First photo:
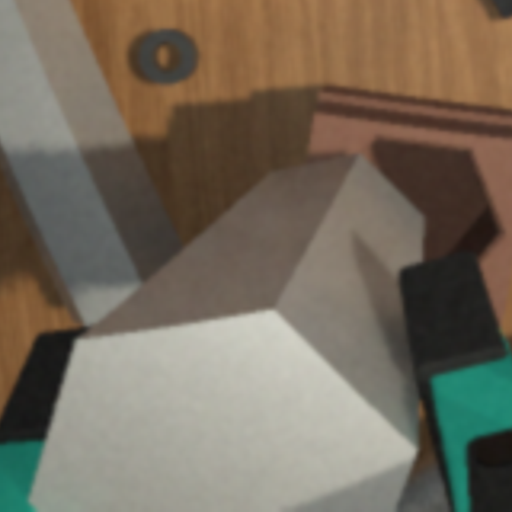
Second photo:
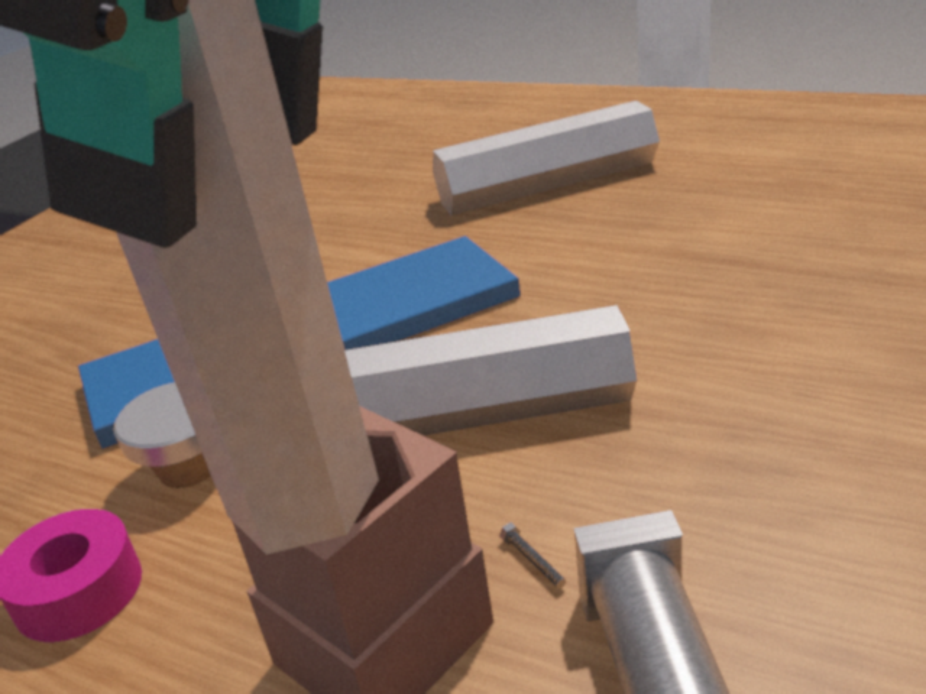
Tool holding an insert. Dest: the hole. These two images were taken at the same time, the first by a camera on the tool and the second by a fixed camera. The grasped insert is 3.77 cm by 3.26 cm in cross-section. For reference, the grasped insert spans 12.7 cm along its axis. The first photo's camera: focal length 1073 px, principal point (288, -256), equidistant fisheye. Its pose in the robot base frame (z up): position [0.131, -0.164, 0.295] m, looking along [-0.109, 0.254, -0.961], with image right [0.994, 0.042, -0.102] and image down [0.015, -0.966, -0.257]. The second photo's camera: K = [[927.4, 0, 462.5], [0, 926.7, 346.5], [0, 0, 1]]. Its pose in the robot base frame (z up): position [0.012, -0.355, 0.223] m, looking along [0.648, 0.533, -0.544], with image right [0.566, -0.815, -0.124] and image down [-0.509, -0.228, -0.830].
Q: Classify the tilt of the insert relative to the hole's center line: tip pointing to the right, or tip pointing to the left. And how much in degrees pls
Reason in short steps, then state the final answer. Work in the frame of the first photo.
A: Tip at (333, 236)
50 mm back along its center line: (307, 294)
If it were straight, that would be at (314, 296)
The difference has a component of 7.5 px to the left
At about 6.26 px/mm, that's 7.5 / 6.26 = 1.2 mm
Its tail end leans asin(1.2 / 50) = 1° that way, so its tip points to the right
So: right, 1 degree

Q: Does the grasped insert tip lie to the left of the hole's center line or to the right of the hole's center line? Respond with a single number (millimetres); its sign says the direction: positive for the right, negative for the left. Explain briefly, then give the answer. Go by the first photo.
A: Tip at (333, 236), hole at (409, 222)
Gap along the axis ≈ 5.2 mm
Pushed straight in, it lands at (335, 232)
Its miss has a component of 73.9 px to the left
Scale that way ≈ 4.79 px/mm
Offset = 73.9 / 4.79 = 15.4 mm
So: -15.4

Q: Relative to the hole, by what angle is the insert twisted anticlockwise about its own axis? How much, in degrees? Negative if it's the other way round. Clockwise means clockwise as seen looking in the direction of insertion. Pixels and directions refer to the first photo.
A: 22

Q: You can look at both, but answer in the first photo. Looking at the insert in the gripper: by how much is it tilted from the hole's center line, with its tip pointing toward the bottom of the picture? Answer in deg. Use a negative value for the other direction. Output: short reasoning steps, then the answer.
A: Tip at (333, 236)
50 mm back along its center line: (307, 294)
If it were straight, that would be at (314, 296)
The difference has a component of 1.4 px toward the top of the picture
At about 5.81 px/mm, that's 1.4 / 5.81 = 0.2 mm
Its tail end leans asin(0.2 / 50) = 0° that way
So: 0

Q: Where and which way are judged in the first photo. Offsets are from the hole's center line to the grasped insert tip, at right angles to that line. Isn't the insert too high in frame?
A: No

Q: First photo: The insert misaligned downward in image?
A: Yes

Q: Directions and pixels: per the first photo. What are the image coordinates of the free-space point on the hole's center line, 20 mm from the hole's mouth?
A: (409, 241)

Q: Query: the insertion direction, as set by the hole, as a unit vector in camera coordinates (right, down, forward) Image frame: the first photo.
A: [0.10, 0.26, 0.96]

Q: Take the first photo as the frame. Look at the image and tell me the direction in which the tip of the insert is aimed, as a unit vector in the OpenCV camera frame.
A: [0.13, 0.26, 0.96]

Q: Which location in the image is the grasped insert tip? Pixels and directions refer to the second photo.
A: (303, 497)

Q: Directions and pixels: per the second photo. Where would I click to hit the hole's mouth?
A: (339, 473)

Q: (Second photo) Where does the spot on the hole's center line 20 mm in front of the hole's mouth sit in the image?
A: (324, 412)

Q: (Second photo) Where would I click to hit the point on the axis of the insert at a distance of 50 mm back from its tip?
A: (248, 329)

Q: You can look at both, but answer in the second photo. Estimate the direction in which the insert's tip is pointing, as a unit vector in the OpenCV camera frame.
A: [0.14, 0.82, 0.56]

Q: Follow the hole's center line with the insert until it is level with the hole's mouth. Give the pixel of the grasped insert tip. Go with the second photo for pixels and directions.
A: (307, 513)
